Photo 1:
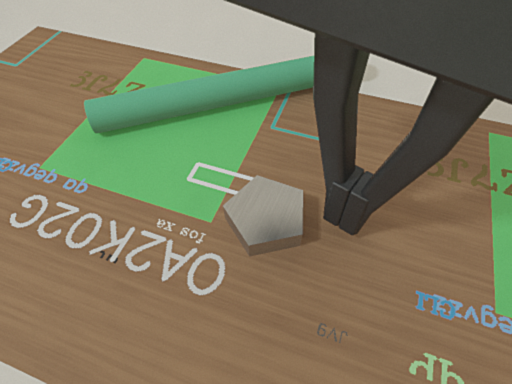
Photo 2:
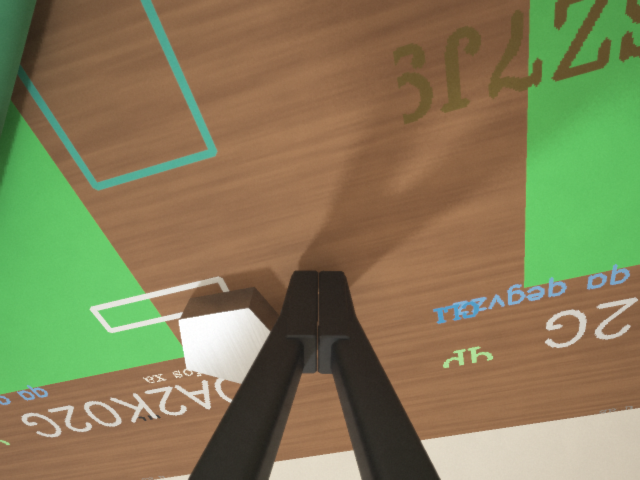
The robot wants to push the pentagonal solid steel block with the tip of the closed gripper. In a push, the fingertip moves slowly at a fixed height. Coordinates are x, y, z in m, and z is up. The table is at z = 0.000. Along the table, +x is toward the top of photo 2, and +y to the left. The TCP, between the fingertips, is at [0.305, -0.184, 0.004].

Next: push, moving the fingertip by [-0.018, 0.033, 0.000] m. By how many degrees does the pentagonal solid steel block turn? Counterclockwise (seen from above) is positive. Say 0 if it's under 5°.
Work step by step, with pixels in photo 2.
The push goes from [318, 287] to [236, 322].
In photo 2, it goes mostly left.
The center of mass is at [234, 337].
The push's line passes above the center of mass.
Pushing left, above the center of mass, turns it counterclockwise.
Answer: 23

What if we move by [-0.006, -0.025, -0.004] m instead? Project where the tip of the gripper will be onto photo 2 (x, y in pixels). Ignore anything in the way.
[382, 292]
